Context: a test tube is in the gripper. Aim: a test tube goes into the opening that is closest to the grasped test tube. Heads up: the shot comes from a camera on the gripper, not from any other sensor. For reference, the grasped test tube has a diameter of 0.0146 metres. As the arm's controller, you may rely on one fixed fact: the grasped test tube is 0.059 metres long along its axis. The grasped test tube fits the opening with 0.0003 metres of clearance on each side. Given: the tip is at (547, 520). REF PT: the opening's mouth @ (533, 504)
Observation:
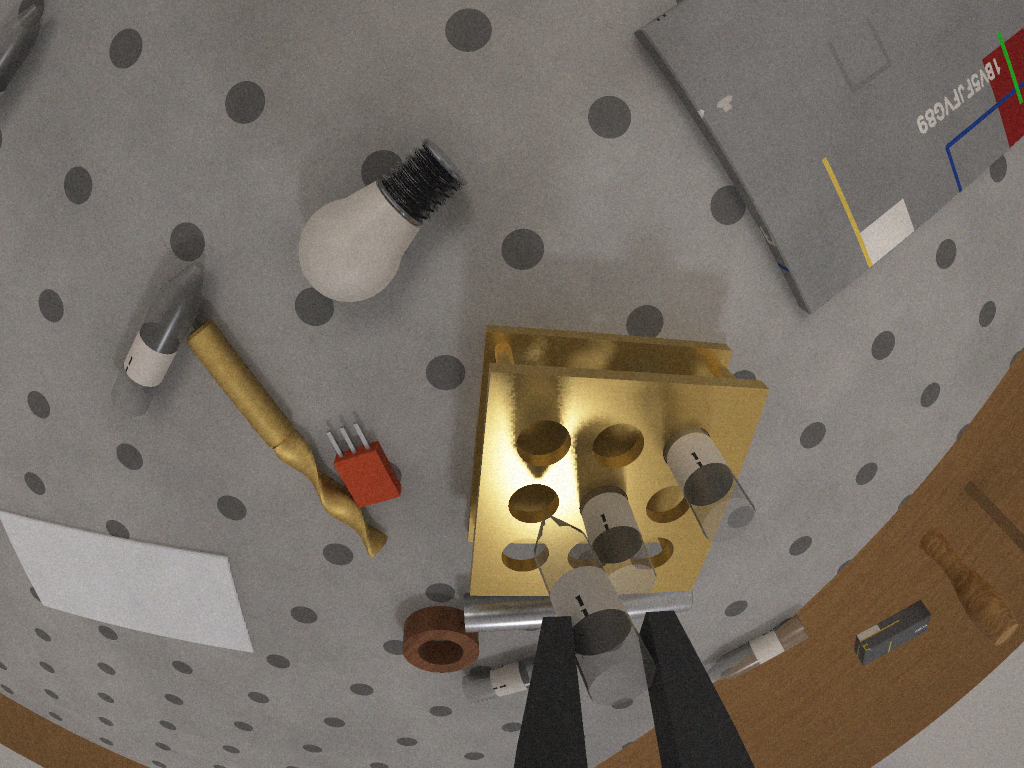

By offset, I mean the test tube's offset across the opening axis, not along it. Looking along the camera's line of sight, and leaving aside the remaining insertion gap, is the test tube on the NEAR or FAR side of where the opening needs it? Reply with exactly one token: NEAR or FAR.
NEAR
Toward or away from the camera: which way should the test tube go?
Away from the camera
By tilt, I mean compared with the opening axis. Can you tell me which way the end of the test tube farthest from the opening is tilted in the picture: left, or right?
Right
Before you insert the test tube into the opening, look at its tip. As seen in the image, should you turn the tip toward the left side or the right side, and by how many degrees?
The right side, 8 degrees
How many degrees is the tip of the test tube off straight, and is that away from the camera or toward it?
5°, away from the camera
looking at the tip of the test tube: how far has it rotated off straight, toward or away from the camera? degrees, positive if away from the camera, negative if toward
+5°
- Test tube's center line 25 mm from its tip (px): (574, 577)
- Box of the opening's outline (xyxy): [508, 484, 559, 523]
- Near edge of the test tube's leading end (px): (546, 515)
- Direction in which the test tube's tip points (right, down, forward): [-0.21, -0.37, 0.91]
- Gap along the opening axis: 10.8 mm
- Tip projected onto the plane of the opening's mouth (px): (543, 495)
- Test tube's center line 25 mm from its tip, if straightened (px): (561, 586)
